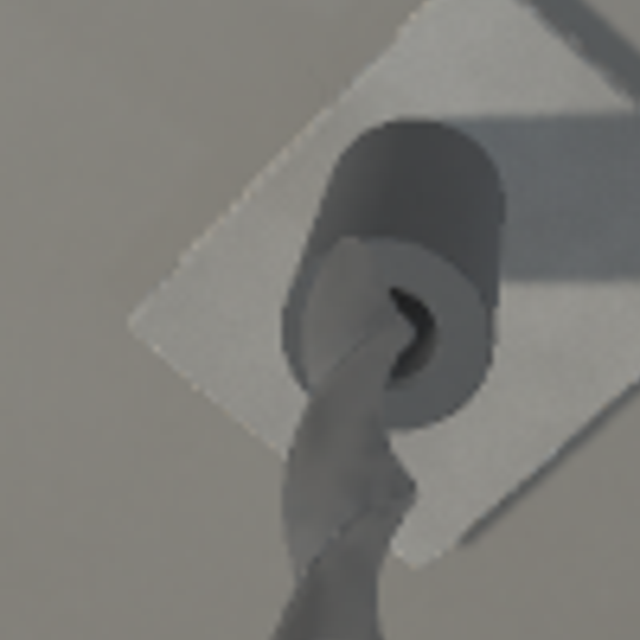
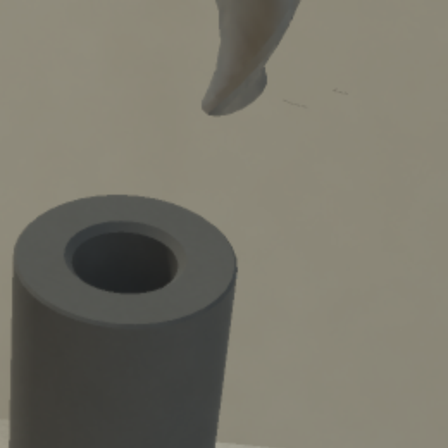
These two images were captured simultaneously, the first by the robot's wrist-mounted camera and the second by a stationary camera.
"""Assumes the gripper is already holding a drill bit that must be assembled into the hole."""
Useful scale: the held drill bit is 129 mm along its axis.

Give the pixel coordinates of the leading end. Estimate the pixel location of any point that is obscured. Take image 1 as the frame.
(362, 282)
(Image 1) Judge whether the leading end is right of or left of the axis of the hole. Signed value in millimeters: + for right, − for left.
-4.4
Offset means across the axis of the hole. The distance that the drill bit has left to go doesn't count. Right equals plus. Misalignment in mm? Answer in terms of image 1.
-4.4 mm
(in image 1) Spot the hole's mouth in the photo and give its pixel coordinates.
(386, 338)
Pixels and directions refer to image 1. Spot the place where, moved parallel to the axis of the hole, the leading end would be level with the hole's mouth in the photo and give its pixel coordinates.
(378, 222)
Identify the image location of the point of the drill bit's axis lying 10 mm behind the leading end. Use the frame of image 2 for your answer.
(247, 21)
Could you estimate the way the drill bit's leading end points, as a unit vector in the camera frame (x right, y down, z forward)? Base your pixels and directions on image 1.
[0.01, -0.31, 0.95]
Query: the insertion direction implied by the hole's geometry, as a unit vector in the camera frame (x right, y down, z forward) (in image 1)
[0.10, -0.30, 0.95]
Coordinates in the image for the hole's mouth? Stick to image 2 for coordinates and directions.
(125, 256)
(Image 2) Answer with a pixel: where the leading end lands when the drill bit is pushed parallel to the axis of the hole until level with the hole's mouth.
(220, 212)
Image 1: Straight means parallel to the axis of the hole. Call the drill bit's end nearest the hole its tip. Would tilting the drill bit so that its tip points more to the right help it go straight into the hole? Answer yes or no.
yes
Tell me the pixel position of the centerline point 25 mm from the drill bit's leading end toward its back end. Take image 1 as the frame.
(356, 391)
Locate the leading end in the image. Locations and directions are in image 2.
(234, 92)
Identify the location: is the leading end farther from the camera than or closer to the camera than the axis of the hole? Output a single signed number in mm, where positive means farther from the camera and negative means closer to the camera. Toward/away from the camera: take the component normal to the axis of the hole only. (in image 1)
-15.4
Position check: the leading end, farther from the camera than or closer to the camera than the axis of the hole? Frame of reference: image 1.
closer
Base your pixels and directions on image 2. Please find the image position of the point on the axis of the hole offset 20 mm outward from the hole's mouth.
(135, 116)
